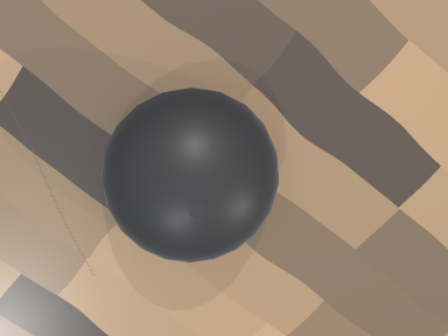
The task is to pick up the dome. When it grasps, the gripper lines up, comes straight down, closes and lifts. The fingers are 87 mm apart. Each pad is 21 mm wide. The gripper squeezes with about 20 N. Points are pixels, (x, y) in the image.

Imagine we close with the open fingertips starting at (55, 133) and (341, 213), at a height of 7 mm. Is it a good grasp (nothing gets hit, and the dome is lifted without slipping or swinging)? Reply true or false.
true
